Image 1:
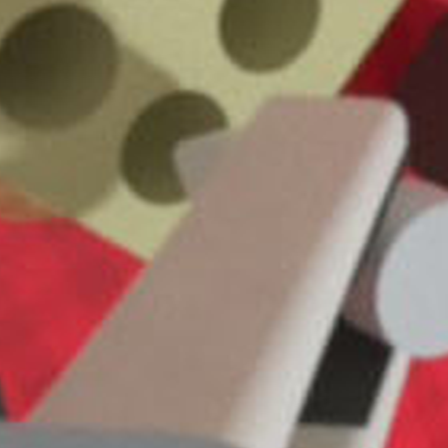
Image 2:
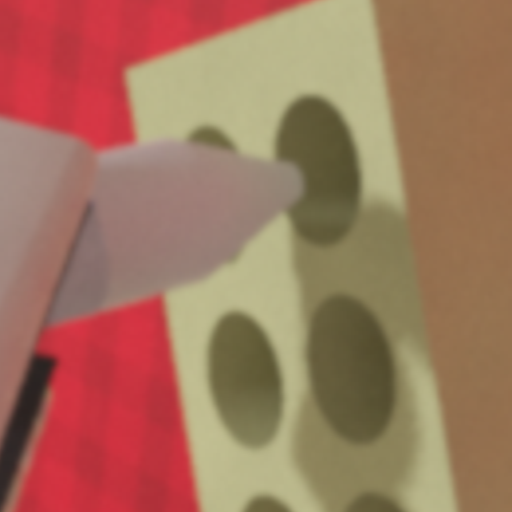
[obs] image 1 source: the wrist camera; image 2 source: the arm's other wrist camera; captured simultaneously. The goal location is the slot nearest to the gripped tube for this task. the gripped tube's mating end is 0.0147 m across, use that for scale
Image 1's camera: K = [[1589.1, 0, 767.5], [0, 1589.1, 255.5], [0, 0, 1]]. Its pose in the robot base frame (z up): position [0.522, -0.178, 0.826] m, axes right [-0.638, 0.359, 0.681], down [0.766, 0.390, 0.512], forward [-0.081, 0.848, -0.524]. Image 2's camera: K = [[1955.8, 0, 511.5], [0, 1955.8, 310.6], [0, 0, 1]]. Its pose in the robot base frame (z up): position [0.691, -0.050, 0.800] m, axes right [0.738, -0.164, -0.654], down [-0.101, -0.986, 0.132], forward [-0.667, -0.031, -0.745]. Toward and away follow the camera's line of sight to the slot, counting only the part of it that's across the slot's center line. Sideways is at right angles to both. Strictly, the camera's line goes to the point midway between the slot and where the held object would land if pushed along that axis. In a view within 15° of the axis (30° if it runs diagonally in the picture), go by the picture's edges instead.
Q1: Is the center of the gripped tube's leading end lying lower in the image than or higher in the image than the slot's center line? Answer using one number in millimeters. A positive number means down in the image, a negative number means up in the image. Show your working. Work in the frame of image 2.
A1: Tip at (293, 181), slot at (316, 170)
Gap along the axis ≈ 3.0 mm
Pushed straight in, it lands at (317, 178)
Its miss has a component of 7.3 px down in the image
Scale that way ≈ 9.7 px/mm
Offset = 7.3 / 9.7 = 0.8 mm
=> +0.8
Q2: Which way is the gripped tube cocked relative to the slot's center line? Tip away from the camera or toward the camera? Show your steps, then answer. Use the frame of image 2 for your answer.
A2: If it were straight, the gripped tube would be seen about 56° from end-on
It's seen about 59° from end-on
Its rear end leans 59 - 56 = 3° away from the camera, so its tip points toward the camera
=> toward
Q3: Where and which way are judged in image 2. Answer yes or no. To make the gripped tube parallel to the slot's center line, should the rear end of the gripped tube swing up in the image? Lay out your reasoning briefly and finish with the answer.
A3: Tip at (293, 181)
20 mm back along its center line: (120, 226)
If it were straight, that would be at (120, 202)
The difference has a component of 23.8 px down in the image
At about 10.42 px/mm, that's 23.8 / 10.42 = 2.3 mm
Its rear end leans asin(2.3 / 20) = 7° that way, so its tip points up in the image
=> yes
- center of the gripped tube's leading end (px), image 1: (186, 153)
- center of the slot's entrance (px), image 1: (177, 148)
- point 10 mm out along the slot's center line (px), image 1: (223, 176)
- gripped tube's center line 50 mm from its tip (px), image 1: (434, 274)
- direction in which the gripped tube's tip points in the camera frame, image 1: [-0.75, -0.30, 0.59]
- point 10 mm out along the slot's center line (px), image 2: (234, 180)
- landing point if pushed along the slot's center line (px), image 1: (173, 145)
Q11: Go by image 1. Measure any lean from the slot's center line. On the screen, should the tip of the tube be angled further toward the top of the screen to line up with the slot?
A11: Yes
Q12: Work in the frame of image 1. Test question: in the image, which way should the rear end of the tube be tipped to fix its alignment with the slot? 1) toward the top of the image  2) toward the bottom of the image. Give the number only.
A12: 2
